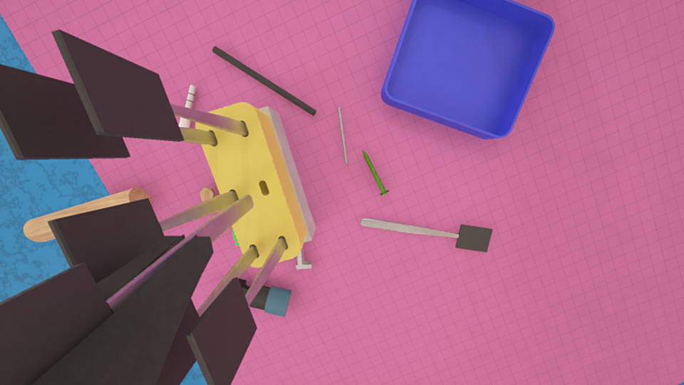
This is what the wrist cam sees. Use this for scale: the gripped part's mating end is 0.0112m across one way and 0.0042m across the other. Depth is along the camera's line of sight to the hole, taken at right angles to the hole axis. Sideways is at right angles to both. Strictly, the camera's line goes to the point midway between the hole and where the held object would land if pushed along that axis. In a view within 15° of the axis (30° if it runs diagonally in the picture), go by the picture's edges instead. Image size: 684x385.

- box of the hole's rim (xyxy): [258, 180, 269, 195]
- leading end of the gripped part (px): [250, 200]
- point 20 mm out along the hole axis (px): [256, 191]
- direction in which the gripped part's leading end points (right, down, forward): [-0.04, -0.22, 0.97]

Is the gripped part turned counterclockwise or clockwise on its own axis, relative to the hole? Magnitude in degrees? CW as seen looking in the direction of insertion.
clockwise, 2.0°
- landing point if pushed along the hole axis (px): [258, 196]

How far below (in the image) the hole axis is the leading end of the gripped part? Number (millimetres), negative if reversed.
+4.0

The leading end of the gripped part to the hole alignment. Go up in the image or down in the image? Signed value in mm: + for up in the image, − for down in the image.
+4.0

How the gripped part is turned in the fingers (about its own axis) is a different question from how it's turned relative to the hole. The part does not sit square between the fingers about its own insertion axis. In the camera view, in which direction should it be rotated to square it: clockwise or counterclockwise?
Clockwise

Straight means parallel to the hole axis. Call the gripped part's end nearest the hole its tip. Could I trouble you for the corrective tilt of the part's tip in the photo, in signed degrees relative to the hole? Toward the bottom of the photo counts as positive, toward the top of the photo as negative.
+4.2°

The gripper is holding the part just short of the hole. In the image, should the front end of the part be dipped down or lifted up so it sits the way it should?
down
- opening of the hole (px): [264, 188]

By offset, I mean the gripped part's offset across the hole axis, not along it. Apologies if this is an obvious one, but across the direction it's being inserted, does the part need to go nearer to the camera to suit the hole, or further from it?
nearer
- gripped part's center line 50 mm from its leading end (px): [221, 222]
